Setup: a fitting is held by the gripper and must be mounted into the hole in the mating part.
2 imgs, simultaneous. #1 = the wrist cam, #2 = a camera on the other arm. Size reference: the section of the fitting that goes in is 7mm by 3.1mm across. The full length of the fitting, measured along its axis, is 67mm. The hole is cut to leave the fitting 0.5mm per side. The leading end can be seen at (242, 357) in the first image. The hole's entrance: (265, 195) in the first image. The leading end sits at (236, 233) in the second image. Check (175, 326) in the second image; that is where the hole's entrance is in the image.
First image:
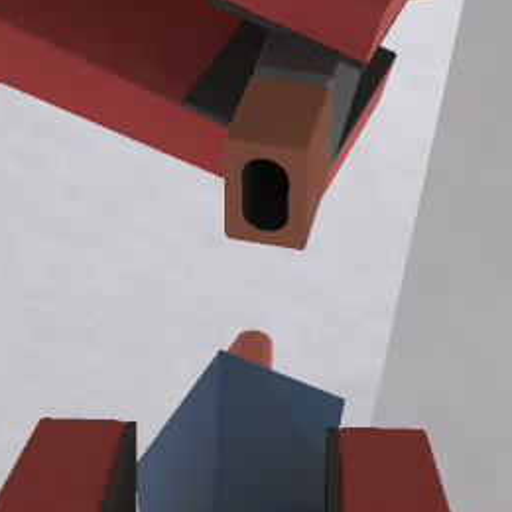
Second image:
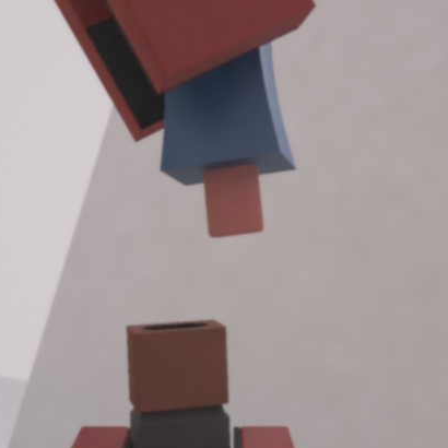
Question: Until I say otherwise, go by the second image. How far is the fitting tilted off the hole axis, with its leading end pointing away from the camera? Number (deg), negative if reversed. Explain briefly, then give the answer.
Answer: If it were straight, the fitting would be seen about 88° from end-on
It's seen about 99° from end-on
Its back end leans 99 - 88 = 11° farther from the camera, so its leading end points closer to the camera
Final answer: -11
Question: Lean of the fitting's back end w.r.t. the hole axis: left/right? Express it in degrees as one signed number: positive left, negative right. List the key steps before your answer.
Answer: Leading end at (236, 233)
10 mm back along its center line: (228, 154)
If it were straight, that would be at (233, 152)
The difference has a component of 4.2 px left
At about 8.08 px/mm, that's 4.2 / 8.08 = 0.5 mm
Its back end leans asin(0.5 / 10) = 3° that way, so its leading end points right
Final answer: 3
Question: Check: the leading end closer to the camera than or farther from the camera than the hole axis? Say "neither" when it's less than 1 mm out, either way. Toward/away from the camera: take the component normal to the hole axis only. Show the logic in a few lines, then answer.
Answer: The second image: leading end at (236, 233), hole at (175, 326)
The first image: leading end at (242, 357), hole at (265, 195)
Let g be the gap along the axis, d the offset away from the second image's camera, and s the offset to the right in the second image
s ≈ 7.8 mm
In the second image it looks 10.9 mm out along the axis: 0.99 g + 0.15 d - 0.01 s = 10.9
In the first image it looks 2.8 mm across the axis (right is positive): 1.0 d + 0.04 s = 2.8
Solving: g = 10.7 mm, d = 2.5 mm
Final answer: Farther
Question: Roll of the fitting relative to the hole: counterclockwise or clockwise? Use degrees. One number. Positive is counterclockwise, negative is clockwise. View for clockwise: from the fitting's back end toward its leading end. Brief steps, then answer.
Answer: Across its leading end, its midline runs from (209, 237) to (263, 230)
Matched to the hole, that would run from (208, 235) to (263, 232)
So it's rolled about 28° clockwise
Final answer: -28
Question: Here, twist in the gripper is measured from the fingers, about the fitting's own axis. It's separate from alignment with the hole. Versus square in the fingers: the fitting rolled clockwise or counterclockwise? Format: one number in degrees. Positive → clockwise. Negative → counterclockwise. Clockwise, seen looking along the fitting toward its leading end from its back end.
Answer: 28
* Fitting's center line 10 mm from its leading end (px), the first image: (236, 453)
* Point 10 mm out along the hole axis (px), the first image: (235, 276)
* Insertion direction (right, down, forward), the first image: [0.23, -0.56, 0.79]
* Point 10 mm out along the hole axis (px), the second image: (172, 243)
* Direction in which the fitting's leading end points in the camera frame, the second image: [0.09, 0.98, -0.17]
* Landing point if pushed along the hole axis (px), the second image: (239, 320)
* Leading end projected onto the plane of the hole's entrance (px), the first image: (272, 268)
